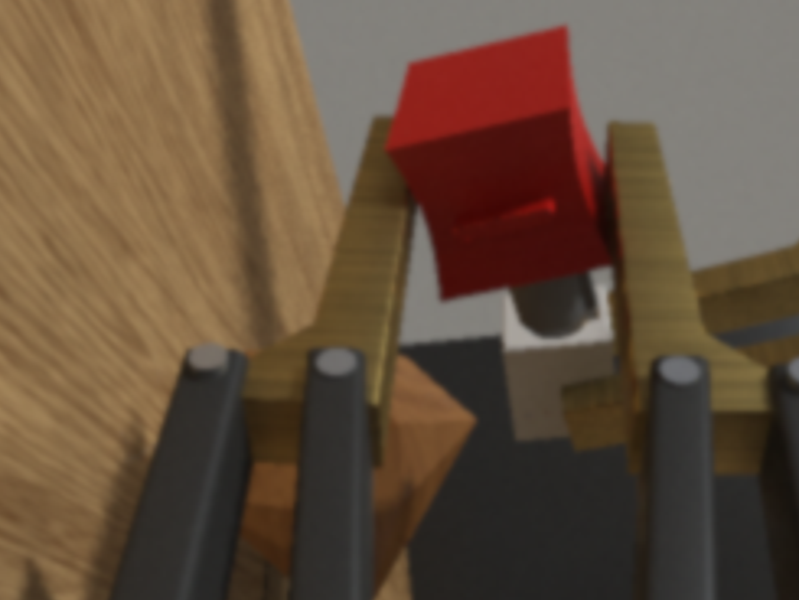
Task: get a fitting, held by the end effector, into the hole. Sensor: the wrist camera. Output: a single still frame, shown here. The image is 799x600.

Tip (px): (553, 312)
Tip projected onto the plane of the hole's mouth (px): (561, 394)
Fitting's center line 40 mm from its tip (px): (486, 95)

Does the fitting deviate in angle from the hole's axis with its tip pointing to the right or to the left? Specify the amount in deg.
Right, 9.1°
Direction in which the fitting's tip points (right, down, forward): [0.26, 0.85, 0.46]

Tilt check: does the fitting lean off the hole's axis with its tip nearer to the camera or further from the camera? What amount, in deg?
Nearer, 6.0°
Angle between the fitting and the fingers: 94.9°

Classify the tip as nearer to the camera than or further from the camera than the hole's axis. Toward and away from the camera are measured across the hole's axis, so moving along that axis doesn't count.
Nearer

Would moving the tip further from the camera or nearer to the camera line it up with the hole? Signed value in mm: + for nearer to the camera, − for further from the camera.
-21.1
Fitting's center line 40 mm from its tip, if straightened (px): (529, 100)
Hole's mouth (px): (555, 316)
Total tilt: 10.9°
